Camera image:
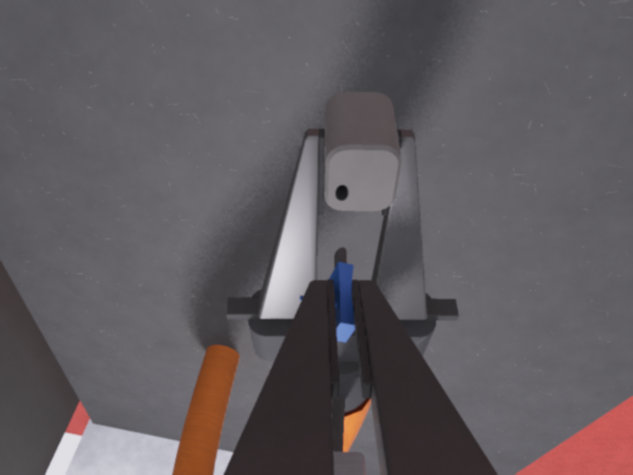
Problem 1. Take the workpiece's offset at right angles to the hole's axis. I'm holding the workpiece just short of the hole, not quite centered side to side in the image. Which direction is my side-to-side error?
Leftward.
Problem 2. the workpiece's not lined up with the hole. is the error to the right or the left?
to the left
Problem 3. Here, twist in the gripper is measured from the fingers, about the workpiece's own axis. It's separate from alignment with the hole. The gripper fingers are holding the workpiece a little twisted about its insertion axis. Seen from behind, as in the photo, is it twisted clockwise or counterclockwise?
Clockwise
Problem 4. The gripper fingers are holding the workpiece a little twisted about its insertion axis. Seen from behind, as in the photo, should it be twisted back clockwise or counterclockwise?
Counterclockwise
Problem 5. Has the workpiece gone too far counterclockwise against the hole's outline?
No
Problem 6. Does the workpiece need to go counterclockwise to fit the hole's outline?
Yes
